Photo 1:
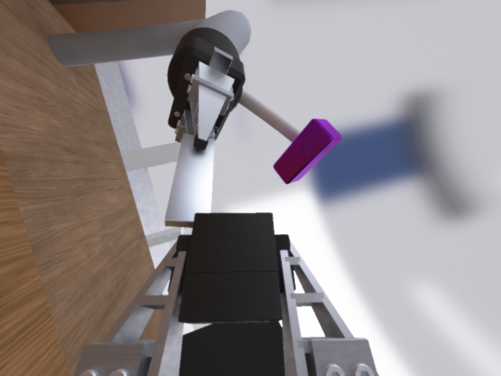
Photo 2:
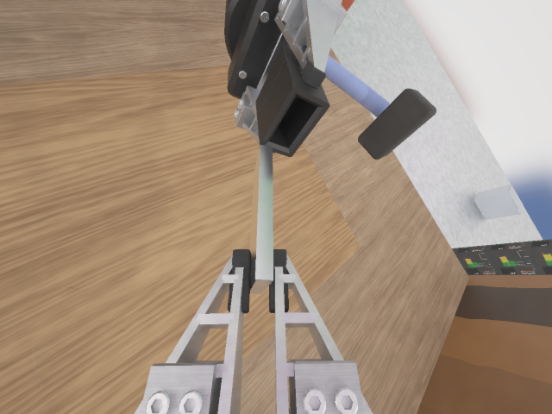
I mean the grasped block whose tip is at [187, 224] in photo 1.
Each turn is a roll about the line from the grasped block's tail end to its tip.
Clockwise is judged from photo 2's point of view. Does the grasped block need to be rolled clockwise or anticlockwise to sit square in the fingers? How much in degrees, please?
Anticlockwise, 12°
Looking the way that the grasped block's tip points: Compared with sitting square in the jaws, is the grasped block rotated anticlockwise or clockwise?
Clockwise
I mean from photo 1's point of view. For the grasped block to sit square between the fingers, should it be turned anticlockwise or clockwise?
Clockwise
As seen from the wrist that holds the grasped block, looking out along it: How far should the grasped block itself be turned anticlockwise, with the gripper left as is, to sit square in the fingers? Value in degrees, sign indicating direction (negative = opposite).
12
